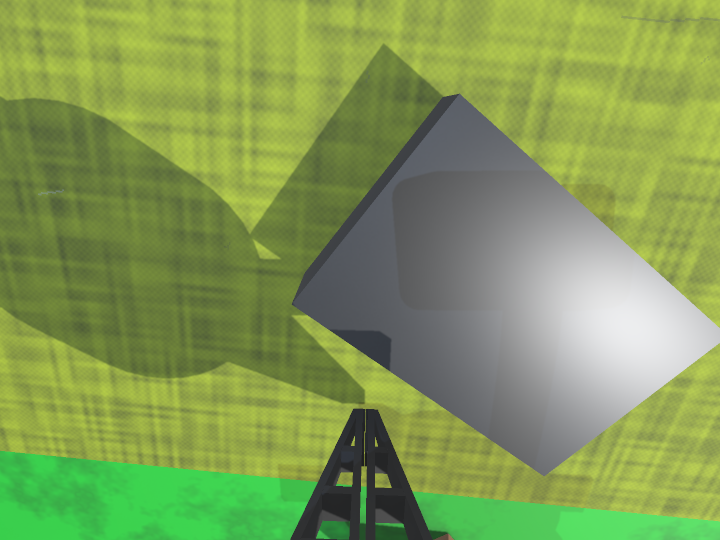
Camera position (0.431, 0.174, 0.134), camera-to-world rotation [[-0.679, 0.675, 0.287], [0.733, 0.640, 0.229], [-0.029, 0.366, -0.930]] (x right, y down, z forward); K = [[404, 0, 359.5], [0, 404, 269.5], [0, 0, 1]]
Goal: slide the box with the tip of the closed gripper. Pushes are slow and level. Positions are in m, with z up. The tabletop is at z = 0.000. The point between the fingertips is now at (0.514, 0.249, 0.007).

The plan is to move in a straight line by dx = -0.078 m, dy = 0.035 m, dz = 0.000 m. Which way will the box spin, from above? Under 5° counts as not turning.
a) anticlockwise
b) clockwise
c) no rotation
a

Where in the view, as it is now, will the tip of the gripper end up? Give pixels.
(585, 345)

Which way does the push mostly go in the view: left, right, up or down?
right

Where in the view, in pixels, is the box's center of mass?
(497, 301)
